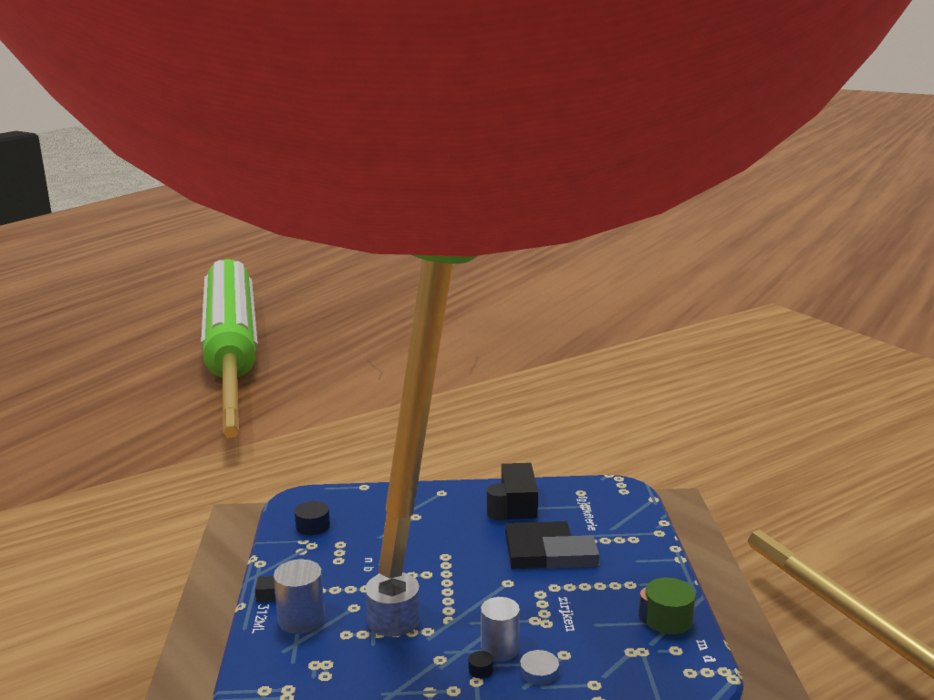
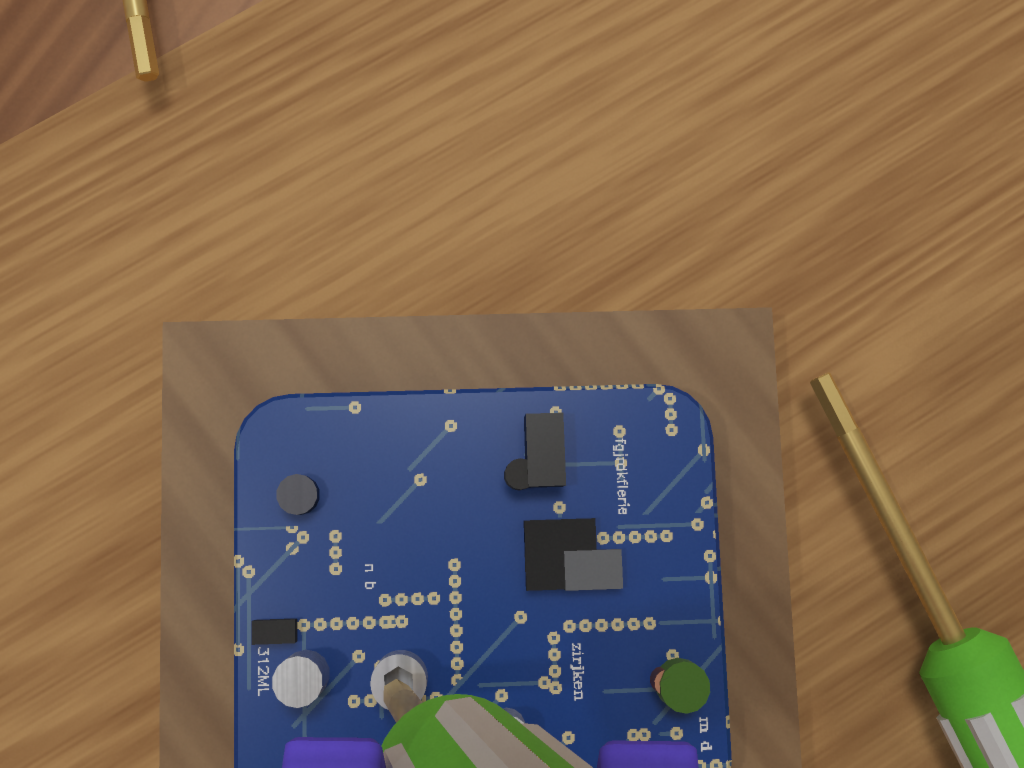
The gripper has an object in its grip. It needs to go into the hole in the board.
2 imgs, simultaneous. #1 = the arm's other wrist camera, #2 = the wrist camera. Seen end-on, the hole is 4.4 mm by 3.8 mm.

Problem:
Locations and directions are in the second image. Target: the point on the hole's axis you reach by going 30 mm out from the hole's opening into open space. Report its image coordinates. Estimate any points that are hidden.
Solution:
x=382, y=722

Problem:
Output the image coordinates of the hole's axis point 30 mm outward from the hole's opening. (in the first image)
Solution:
x=383, y=393

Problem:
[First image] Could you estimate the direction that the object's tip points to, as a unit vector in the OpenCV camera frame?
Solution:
[-0.15, 0.92, 0.37]

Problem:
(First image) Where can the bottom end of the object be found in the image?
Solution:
x=390, y=571

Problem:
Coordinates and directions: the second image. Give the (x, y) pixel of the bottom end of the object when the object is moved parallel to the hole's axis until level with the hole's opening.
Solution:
x=397, y=689

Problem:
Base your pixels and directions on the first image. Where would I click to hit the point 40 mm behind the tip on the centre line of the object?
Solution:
x=430, y=302

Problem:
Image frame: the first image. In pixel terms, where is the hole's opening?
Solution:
x=392, y=587

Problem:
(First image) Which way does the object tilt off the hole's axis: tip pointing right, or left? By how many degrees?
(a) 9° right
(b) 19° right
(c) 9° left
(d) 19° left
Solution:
c

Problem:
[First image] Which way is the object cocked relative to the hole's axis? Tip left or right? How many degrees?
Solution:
Left, 9°

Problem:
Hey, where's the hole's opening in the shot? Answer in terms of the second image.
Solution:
x=398, y=683

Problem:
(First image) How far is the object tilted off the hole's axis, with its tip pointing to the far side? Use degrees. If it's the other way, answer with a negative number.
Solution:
1

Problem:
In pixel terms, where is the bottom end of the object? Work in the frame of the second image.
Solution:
x=396, y=693

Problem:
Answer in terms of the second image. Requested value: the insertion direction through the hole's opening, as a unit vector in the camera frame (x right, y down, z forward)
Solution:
[-0.04, 0.13, 0.99]

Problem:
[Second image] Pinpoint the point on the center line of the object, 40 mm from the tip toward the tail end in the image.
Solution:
x=439, y=756

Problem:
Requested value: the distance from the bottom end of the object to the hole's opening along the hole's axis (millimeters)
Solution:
3.2 mm

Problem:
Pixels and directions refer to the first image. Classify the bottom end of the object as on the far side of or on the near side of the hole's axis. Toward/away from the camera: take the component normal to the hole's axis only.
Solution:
Near side

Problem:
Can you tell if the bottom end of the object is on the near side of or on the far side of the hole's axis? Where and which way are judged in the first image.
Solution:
Near side

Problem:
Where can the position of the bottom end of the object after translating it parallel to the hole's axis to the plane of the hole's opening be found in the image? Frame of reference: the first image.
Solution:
x=391, y=590

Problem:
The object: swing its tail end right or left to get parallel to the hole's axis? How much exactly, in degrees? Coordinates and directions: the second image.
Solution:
Left, 9°
